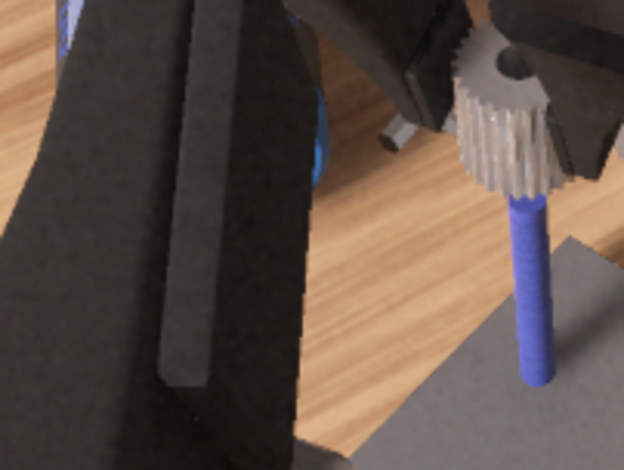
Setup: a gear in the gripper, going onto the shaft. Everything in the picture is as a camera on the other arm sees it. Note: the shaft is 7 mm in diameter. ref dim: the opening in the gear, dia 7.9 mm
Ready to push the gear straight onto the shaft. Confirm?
Yes. It's lined up and straight, so push it straight on.
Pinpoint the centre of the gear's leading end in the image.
(525, 148)
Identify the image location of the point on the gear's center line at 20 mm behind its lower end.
(520, 71)
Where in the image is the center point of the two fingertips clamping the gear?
(520, 108)
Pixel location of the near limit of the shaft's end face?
(528, 213)
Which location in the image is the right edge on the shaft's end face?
(547, 196)
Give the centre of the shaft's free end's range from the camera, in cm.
33.8 cm
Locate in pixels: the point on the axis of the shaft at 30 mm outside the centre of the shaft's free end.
(520, 85)
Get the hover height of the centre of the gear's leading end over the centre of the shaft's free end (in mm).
13.3 mm
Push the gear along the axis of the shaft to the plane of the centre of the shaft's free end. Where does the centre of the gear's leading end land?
(528, 196)
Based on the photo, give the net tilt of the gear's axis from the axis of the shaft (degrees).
0.2°
